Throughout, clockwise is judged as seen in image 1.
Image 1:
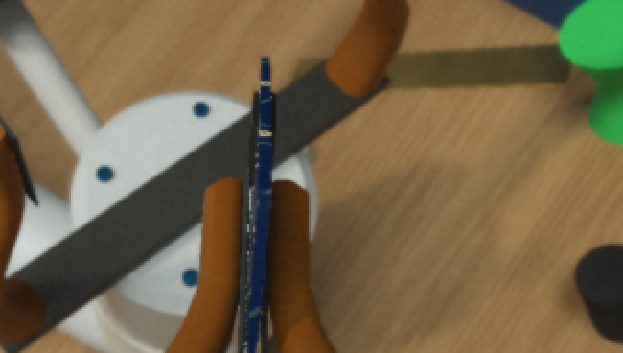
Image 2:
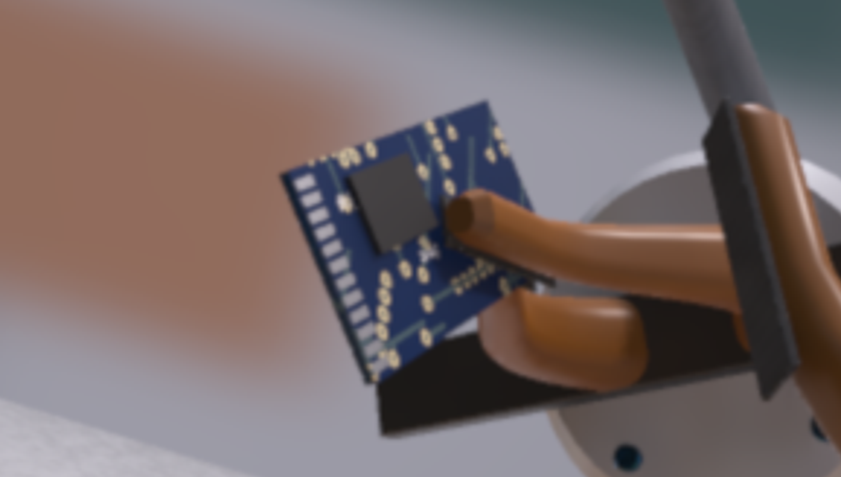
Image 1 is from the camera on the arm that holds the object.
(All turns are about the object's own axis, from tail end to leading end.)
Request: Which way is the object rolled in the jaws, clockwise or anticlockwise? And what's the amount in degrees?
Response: Clockwise, 3°
